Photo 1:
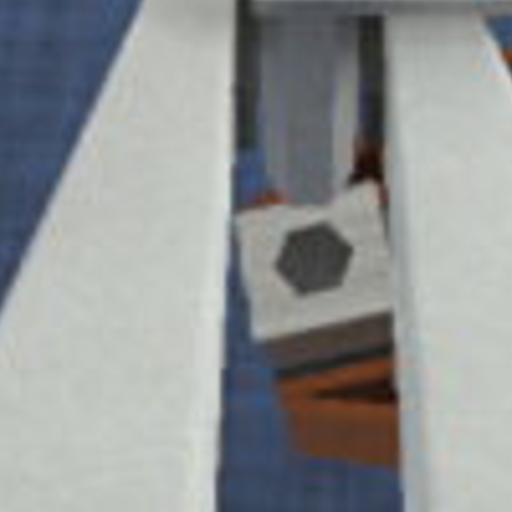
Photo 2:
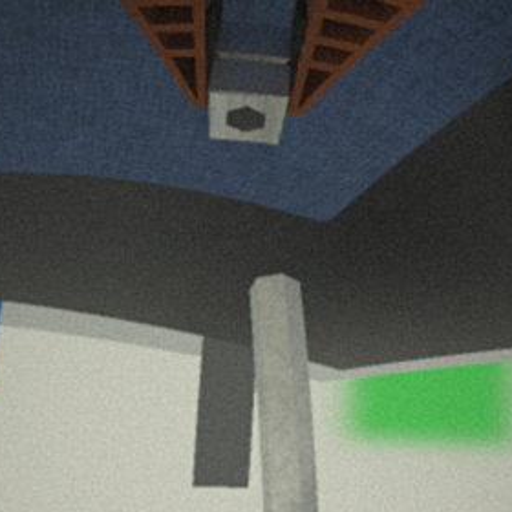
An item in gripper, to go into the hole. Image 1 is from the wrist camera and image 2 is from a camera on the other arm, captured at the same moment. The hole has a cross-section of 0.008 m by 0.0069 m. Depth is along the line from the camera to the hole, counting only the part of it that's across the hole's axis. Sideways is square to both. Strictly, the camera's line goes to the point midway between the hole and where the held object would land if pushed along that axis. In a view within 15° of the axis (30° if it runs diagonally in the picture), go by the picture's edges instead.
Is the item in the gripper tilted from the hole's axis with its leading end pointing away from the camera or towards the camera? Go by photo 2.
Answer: away
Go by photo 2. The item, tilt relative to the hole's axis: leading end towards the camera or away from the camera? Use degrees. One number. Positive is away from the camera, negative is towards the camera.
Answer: +10
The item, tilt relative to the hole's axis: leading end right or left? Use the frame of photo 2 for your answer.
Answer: left
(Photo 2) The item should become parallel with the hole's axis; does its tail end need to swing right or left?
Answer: left
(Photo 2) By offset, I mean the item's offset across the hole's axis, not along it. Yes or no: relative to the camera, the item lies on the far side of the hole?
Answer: No
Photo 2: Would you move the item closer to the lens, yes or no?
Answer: No
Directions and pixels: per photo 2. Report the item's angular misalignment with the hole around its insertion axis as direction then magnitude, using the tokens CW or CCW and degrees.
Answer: CW 11
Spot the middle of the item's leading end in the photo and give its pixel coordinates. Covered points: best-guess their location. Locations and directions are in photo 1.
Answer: (309, 172)
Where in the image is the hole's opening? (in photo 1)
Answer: (313, 258)
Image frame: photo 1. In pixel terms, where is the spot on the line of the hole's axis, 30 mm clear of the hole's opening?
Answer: (246, 137)
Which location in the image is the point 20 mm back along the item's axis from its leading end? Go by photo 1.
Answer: (309, 94)
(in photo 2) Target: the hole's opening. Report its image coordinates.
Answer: (245, 119)
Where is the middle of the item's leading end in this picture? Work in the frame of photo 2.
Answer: (274, 283)
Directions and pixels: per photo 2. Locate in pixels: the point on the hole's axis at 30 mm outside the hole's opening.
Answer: (230, 267)
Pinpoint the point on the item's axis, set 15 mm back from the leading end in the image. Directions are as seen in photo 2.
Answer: (282, 386)
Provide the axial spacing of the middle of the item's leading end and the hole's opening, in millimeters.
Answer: 34
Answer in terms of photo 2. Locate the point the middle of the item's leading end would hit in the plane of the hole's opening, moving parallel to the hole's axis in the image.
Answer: (284, 105)
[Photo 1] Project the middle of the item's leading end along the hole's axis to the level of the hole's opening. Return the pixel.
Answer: (378, 306)
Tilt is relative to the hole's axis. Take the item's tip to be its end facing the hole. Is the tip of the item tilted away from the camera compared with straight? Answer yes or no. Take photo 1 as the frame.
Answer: yes
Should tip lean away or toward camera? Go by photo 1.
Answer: toward
